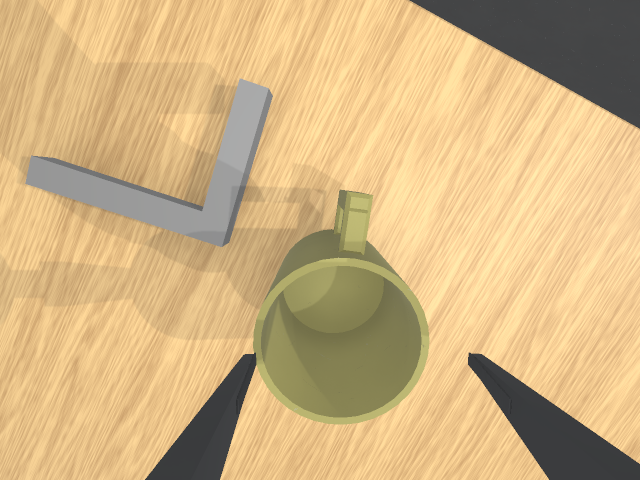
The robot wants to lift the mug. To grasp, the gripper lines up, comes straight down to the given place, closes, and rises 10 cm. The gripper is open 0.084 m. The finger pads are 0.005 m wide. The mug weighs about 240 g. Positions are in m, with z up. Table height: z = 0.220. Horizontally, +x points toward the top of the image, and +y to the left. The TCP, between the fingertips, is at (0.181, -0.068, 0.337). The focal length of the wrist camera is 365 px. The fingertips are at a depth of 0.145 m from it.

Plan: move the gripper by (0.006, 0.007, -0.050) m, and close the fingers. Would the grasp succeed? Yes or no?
Yes

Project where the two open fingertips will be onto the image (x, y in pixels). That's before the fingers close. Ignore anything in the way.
(259, 304) and (417, 303)

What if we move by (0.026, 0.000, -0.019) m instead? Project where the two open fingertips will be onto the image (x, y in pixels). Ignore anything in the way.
(262, 282) and (453, 281)

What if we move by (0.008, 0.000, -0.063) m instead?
(275, 291) and (423, 291)
